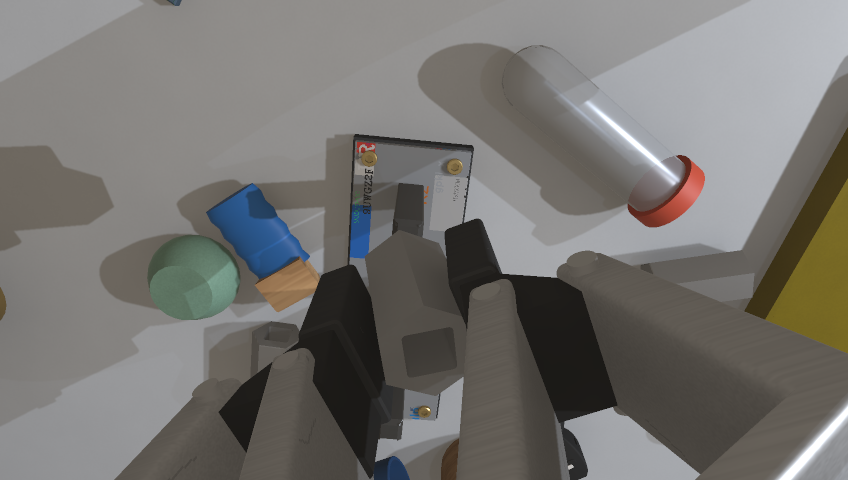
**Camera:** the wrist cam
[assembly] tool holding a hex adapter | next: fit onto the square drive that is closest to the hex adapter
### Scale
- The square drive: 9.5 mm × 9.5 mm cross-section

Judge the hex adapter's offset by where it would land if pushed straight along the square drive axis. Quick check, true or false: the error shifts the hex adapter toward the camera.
True
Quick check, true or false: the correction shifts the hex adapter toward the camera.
False
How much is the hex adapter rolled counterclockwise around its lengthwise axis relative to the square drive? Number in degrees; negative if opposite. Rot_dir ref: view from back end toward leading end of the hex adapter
12
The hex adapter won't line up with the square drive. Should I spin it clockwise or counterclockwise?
Spin it 12° clockwise.
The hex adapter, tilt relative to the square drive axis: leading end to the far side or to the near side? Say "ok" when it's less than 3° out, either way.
ok
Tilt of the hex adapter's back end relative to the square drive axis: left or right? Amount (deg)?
Right, 10°
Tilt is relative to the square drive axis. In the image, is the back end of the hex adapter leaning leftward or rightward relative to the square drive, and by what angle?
Rightward, 10°
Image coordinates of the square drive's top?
(407, 235)
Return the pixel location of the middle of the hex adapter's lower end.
(404, 268)
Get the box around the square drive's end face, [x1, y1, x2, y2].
[393, 222, 421, 248]
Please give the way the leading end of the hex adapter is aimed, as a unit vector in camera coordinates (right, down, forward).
[-0.17, -0.41, 0.90]
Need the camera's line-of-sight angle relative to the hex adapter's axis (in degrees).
28°
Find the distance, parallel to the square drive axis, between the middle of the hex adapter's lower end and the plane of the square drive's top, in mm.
31.4 mm
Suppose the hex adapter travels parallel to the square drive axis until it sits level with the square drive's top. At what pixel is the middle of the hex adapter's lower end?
(408, 222)
